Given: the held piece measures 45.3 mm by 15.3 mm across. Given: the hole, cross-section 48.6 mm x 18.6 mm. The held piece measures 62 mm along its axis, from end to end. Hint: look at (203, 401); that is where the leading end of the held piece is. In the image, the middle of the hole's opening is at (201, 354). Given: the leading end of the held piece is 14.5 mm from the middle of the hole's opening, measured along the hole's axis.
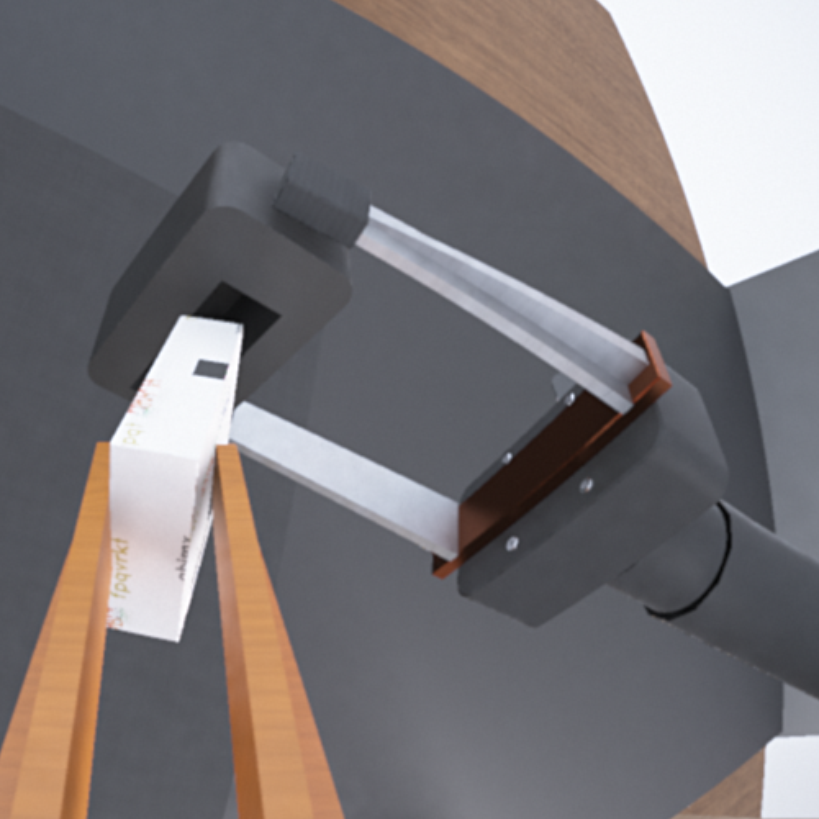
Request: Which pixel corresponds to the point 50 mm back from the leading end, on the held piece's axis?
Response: (161, 514)
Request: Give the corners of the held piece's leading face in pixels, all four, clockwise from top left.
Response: (181, 315), (242, 325), (222, 477), (168, 468)
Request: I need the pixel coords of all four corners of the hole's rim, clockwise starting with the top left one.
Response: (221, 280), (282, 315), (183, 415), (129, 388)
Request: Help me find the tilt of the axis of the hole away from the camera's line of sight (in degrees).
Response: 43 degrees
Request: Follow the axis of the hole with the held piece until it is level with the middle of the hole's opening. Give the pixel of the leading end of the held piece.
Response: (208, 362)
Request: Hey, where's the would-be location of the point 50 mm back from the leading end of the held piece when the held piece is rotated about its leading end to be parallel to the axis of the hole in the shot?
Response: (179, 569)
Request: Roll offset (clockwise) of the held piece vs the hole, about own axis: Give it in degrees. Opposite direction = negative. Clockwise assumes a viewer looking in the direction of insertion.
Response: -30
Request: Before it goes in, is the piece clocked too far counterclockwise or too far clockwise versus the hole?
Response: counterclockwise
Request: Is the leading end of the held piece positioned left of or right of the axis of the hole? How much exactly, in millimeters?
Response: Right, 2.4 mm
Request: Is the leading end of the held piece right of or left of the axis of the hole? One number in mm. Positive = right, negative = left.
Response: +2.4
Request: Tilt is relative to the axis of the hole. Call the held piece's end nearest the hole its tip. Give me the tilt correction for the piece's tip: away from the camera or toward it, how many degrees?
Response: Toward the camera, 19°
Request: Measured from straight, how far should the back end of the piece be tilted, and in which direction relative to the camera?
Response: 19°, away from the camera
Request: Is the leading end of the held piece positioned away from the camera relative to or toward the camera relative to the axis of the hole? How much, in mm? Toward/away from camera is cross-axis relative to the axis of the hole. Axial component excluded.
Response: Away, 2.8 mm
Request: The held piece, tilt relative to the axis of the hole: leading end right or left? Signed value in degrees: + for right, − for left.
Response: +6
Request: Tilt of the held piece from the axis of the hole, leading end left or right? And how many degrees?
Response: Right, 6 degrees
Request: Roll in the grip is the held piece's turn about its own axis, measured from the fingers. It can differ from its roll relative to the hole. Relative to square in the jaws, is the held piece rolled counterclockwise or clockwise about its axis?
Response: Clockwise
